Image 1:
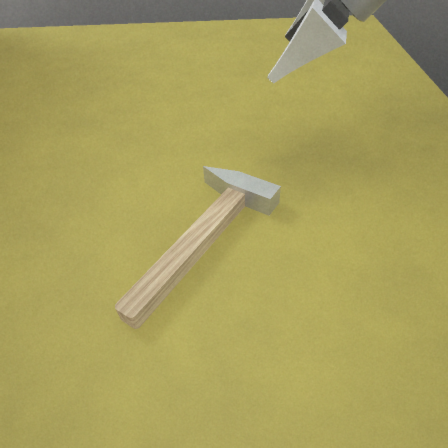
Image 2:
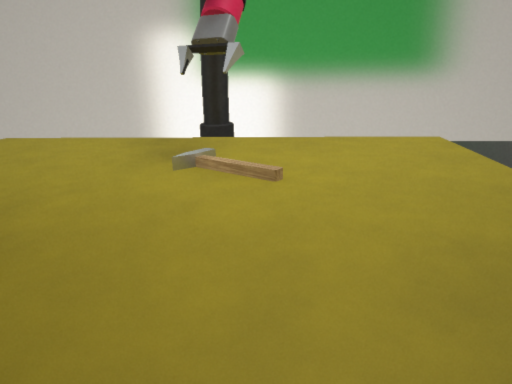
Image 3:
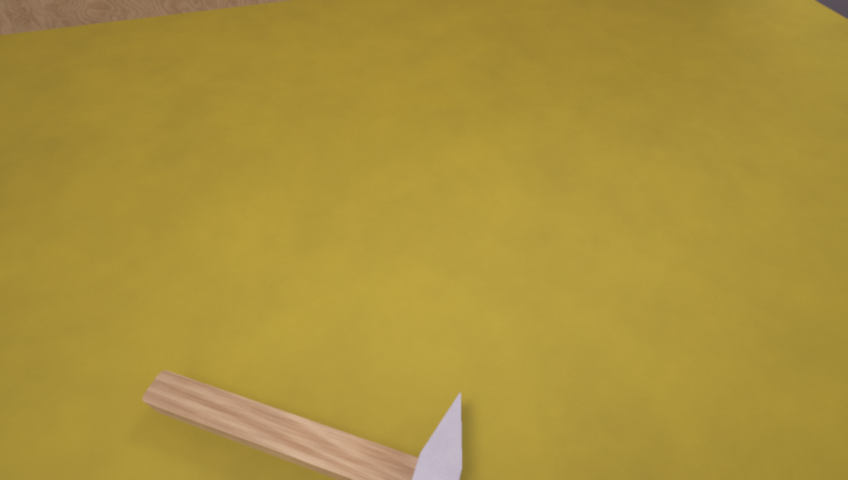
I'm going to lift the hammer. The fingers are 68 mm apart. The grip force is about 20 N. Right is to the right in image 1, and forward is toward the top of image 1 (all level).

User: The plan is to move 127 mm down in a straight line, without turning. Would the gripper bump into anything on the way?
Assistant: No.
